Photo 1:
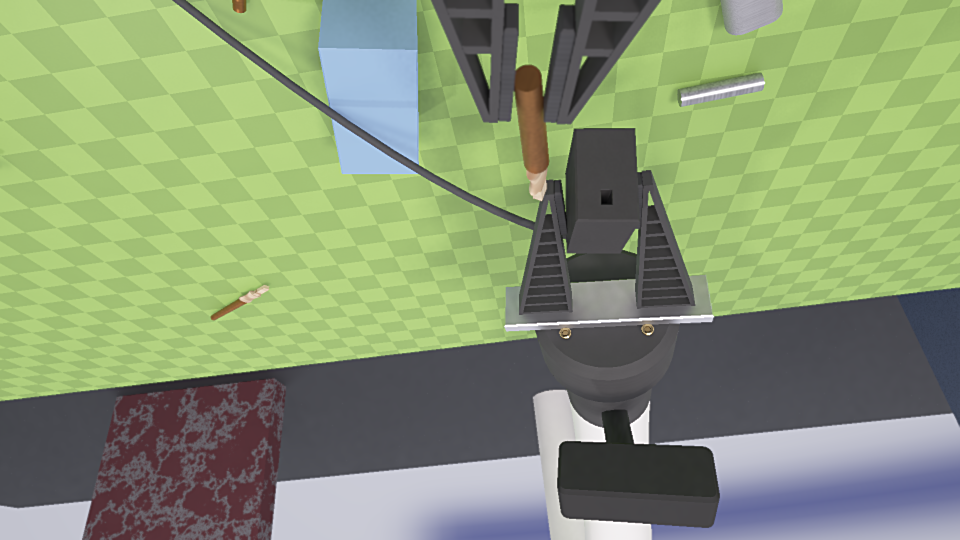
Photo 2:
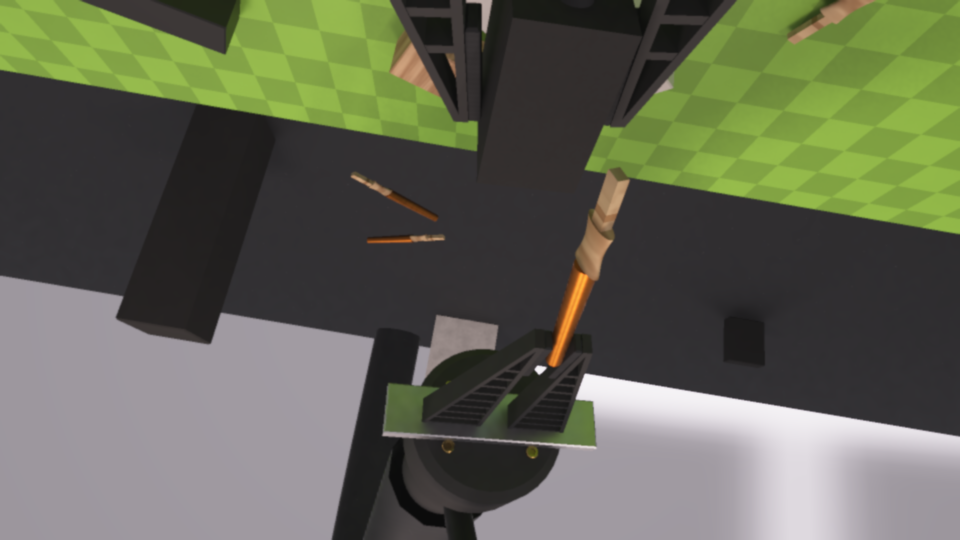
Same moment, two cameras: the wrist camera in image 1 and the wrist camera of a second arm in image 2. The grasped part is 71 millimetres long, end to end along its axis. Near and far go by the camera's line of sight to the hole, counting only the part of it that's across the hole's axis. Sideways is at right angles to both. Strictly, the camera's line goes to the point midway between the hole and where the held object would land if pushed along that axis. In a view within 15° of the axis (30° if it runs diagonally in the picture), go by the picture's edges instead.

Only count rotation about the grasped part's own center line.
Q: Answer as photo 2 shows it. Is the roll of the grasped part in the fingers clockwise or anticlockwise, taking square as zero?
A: Anticlockwise
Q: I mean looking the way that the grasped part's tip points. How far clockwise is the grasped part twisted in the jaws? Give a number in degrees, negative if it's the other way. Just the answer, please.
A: 19
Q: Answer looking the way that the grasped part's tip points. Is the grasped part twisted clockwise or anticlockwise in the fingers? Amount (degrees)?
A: Clockwise, 19 degrees
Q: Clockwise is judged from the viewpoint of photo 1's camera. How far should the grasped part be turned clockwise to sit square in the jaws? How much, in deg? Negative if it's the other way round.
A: -19
